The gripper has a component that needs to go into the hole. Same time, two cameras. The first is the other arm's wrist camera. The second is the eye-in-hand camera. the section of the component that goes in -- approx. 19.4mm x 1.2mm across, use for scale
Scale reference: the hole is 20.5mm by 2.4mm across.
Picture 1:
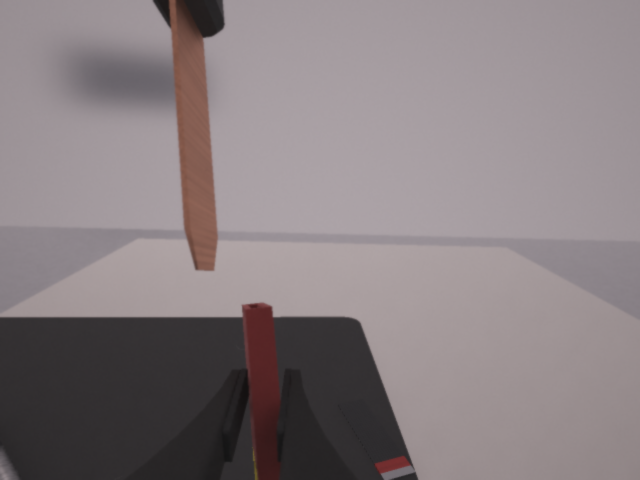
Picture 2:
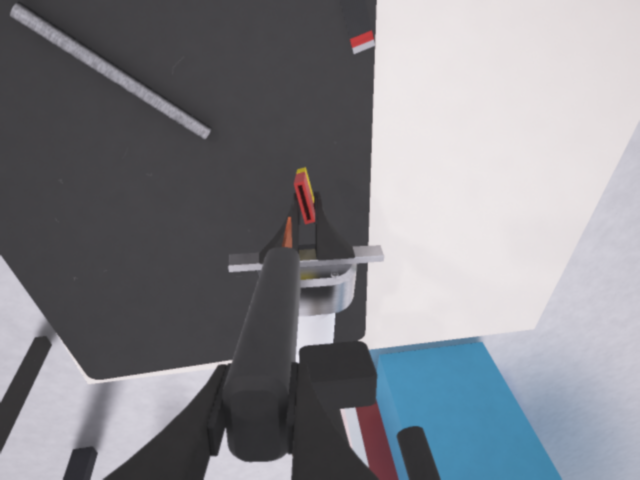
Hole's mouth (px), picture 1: (255, 305)
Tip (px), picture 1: (205, 270)
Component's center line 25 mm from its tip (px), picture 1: (197, 156)
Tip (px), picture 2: (290, 230)
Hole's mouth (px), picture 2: (304, 203)
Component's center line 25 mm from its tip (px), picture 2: (288, 245)
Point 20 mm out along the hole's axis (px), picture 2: (303, 211)
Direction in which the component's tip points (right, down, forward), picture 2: [-0.02, -0.31, 0.95]
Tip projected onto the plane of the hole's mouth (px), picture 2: (291, 225)
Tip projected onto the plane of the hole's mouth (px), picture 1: (208, 313)
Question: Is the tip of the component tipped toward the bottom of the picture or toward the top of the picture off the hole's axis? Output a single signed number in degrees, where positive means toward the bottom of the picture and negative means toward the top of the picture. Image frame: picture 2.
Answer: 0
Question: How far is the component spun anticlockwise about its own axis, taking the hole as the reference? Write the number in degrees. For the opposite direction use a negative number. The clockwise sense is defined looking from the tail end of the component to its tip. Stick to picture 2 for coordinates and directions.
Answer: -14
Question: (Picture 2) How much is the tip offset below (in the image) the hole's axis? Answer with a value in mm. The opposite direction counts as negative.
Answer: 13.1
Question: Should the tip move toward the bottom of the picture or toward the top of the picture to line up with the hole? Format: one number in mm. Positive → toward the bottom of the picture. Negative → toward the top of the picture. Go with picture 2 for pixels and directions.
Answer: -13.1
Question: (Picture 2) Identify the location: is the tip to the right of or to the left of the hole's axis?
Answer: Left
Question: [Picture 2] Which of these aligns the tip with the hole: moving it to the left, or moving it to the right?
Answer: Right
